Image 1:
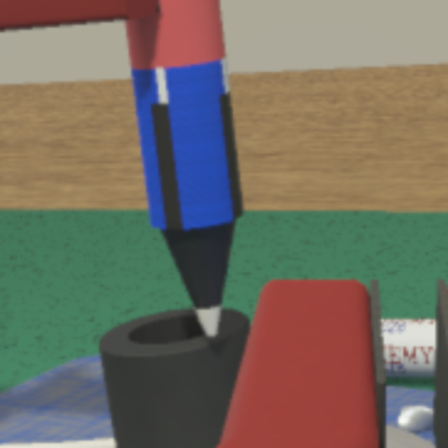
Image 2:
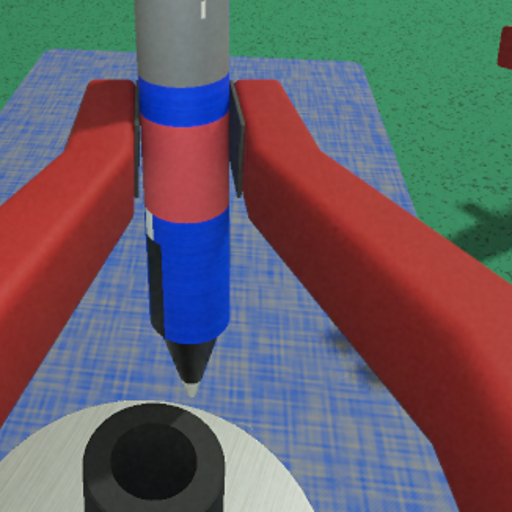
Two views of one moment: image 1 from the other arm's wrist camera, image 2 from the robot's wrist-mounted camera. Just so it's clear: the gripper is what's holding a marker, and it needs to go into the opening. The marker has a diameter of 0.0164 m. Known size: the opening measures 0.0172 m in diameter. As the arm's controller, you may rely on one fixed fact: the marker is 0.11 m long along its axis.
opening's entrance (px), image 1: (173, 329)
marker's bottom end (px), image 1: (211, 334)
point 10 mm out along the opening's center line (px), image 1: (165, 277)
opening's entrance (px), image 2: (153, 459)
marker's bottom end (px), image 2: (191, 394)
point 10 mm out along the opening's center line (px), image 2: (153, 421)
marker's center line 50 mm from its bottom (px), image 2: (186, 190)
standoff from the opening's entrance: 2.2 mm
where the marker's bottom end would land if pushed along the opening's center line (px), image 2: (191, 402)
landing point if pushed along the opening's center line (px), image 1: (213, 346)
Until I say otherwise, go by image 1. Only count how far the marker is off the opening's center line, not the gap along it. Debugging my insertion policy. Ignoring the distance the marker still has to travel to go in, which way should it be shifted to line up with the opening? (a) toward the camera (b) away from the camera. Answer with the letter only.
b
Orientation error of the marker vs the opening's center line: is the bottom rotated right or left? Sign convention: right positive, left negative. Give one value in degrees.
-2
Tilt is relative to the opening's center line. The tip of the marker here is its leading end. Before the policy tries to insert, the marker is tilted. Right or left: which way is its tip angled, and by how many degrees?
Left, 2 degrees
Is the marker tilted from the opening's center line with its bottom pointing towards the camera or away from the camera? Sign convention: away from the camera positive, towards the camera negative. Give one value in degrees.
-1
